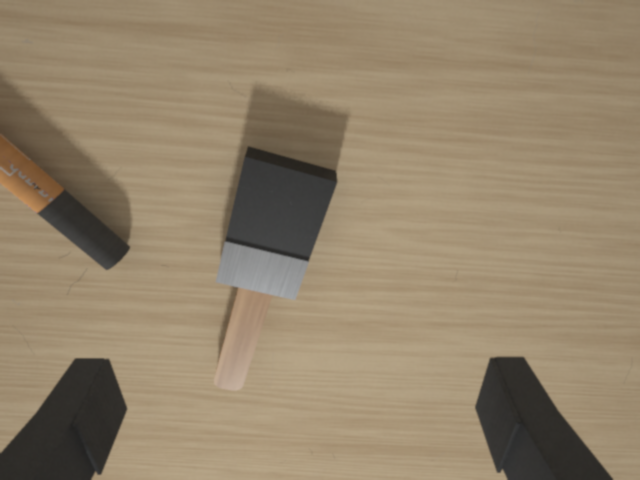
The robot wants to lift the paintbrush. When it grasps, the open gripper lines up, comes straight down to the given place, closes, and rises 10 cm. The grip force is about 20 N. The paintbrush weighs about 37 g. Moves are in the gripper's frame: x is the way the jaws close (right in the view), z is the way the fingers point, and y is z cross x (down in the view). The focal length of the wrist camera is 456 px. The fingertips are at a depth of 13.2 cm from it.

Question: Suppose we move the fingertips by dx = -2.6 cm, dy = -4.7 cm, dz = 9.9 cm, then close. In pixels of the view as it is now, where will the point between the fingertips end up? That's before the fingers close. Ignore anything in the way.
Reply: [242, 113]

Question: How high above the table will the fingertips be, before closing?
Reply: 0.9 cm

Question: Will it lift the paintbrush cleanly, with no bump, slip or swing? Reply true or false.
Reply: false

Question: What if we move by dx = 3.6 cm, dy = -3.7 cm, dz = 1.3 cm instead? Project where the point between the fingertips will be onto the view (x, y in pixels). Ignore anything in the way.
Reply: [433, 253]

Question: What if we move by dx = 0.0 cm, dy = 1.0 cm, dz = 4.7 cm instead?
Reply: [304, 302]

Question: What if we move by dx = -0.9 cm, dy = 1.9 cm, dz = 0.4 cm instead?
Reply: [274, 412]

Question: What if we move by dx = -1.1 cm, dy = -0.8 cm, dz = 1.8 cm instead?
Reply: [265, 320]

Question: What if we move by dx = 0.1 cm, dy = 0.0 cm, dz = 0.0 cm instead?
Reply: [303, 383]

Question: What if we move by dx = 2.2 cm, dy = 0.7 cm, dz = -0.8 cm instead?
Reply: [377, 424]

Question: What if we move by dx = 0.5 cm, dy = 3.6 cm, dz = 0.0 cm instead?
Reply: [318, 455]
